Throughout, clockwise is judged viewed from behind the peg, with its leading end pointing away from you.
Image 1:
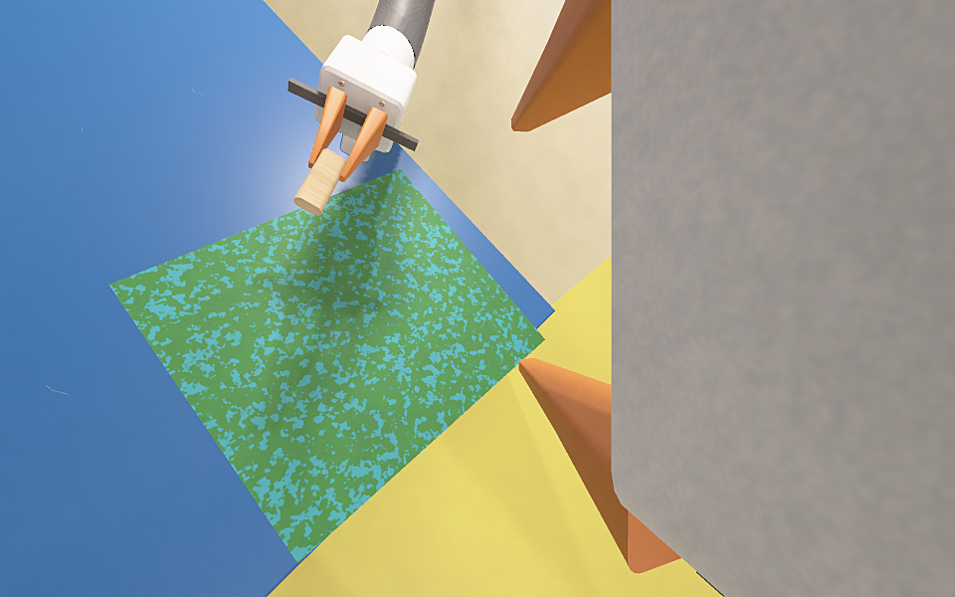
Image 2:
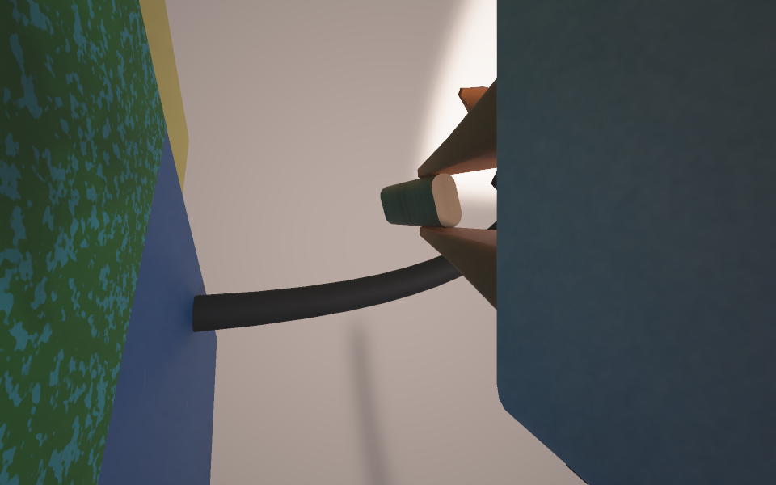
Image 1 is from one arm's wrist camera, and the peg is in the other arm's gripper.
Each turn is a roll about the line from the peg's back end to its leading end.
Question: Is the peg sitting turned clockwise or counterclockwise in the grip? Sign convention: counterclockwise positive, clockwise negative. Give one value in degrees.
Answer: 13
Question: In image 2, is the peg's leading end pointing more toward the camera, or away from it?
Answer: Away
